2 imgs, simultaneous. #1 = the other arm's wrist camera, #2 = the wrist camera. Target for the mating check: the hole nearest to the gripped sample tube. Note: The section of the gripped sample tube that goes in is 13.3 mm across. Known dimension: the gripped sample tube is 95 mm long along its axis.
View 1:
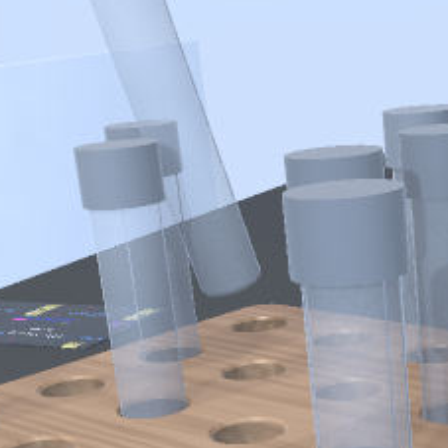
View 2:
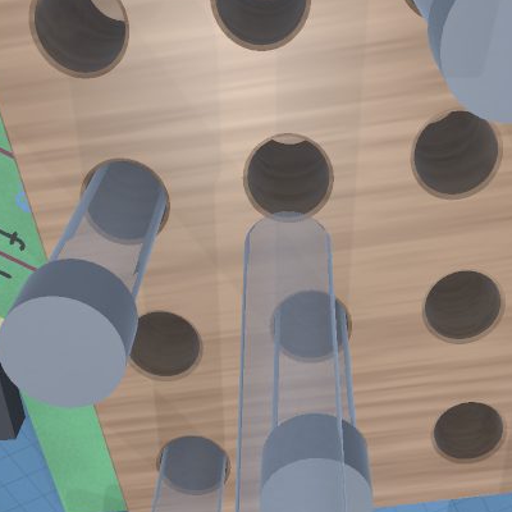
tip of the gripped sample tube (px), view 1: (232, 283)
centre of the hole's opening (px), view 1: (254, 369)
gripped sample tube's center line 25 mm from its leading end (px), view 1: (192, 174)
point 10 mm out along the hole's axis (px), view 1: (249, 325)
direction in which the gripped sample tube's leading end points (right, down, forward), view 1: [0.27, 0.82, 0.50]
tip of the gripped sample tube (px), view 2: (287, 244)
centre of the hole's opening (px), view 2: (288, 179)
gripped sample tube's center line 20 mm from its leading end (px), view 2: (288, 335)
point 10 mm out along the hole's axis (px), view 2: (288, 200)
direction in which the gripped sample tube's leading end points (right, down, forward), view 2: [-0.01, -0.77, 0.63]
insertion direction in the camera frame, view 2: [0.00, -0.58, 0.82]
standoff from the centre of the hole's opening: 20.1 mm
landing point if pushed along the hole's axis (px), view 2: (288, 197)
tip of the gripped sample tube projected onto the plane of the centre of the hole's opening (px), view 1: (242, 373)

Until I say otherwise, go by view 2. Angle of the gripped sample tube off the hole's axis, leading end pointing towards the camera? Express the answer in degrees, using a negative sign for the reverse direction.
15.6

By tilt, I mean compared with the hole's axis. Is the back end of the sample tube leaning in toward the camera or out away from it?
away

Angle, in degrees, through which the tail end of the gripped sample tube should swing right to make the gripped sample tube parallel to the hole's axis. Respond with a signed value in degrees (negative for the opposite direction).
-1.0

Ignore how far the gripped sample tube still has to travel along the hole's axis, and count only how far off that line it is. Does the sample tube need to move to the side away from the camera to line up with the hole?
No

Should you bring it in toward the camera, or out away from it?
In toward the camera
